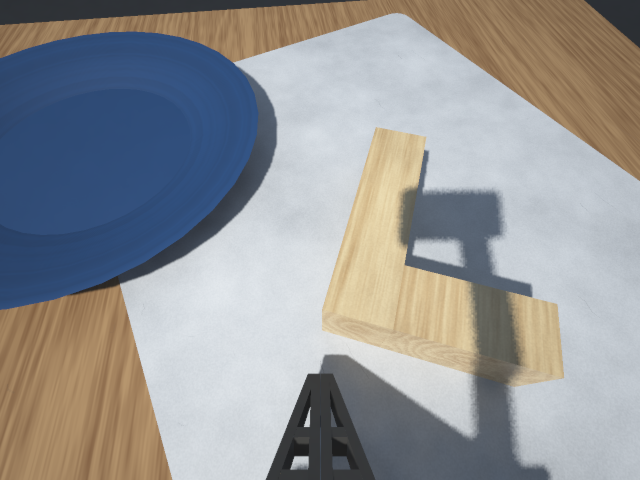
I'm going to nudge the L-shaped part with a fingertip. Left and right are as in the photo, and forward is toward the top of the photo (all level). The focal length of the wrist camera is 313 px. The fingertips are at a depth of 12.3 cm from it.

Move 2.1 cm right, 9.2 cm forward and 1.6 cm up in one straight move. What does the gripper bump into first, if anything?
The L-shaped part
